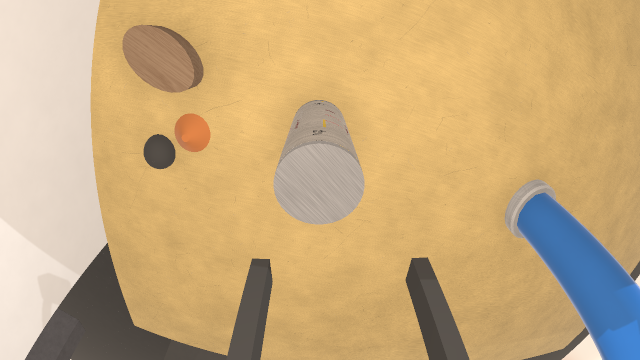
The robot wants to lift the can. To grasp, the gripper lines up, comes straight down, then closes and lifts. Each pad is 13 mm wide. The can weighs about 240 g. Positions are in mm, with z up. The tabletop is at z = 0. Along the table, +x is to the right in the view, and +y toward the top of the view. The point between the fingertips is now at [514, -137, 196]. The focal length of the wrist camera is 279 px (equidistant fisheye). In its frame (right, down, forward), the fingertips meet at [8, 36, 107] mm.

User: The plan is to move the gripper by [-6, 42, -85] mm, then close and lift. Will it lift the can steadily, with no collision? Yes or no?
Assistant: No

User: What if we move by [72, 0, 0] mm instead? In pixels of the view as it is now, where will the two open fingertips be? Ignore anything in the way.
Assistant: [442, 264] and [534, 252]

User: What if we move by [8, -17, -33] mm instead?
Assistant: [297, 249] and [400, 248]

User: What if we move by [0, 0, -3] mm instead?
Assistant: [272, 264] and [406, 263]

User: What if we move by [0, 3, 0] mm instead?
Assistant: [270, 265] and [409, 264]

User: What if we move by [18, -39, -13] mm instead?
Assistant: [316, 304] and [418, 299]

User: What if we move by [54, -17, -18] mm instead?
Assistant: [389, 266] and [484, 258]

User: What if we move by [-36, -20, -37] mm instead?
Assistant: [221, 245] and [320, 249]

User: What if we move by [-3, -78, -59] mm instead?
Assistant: [289, 287] and [364, 287]
